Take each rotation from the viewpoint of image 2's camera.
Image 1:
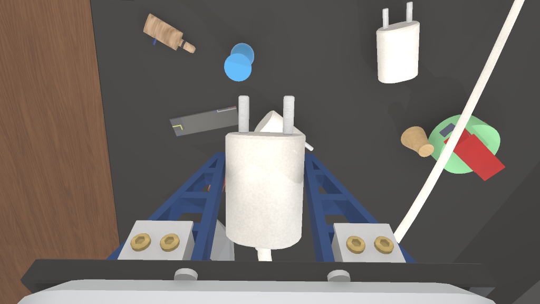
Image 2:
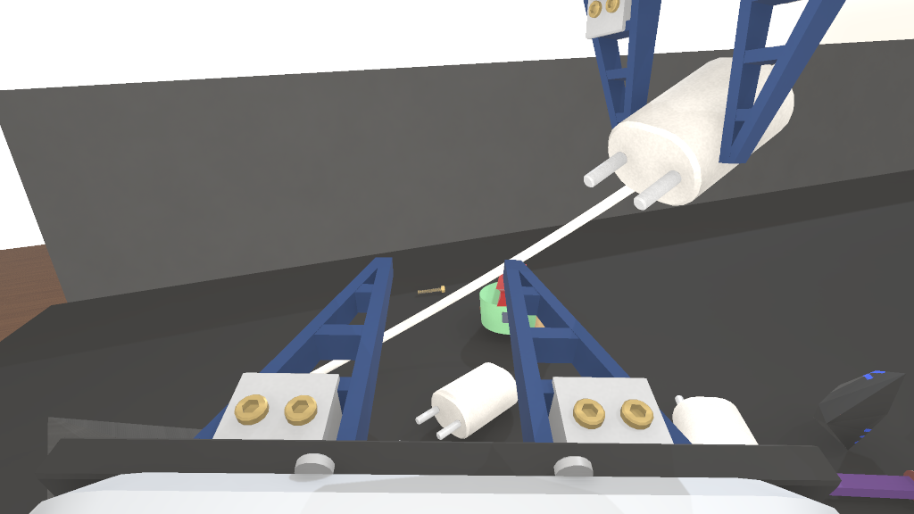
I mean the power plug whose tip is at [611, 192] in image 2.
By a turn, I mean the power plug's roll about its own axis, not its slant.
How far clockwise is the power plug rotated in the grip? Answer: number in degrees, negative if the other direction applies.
15
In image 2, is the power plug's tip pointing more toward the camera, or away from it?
Toward
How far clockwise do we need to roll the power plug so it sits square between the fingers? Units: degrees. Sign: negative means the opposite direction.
-15
